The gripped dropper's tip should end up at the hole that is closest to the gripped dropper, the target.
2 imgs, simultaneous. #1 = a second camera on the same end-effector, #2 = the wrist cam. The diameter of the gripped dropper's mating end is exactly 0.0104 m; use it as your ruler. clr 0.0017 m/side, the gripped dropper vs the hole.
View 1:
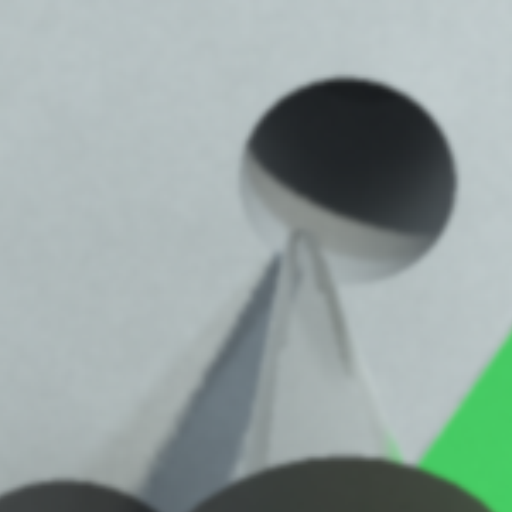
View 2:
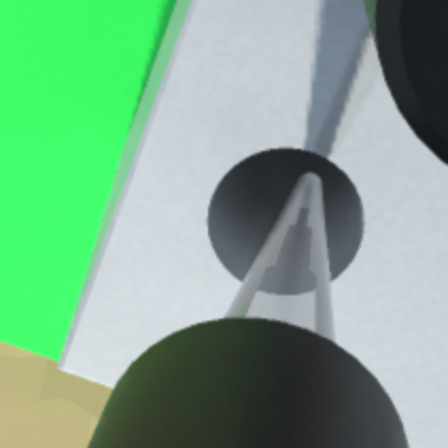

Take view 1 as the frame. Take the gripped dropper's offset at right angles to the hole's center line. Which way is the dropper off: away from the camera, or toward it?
away
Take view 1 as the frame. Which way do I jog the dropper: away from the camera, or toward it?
toward
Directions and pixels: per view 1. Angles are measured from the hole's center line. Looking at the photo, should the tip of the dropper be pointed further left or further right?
It should be pointed further right.
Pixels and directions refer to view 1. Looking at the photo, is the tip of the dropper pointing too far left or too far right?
It's pointing too far left.
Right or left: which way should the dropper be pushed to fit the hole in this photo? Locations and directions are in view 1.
It should be pushed to the right.
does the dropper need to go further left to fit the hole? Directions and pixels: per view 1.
no
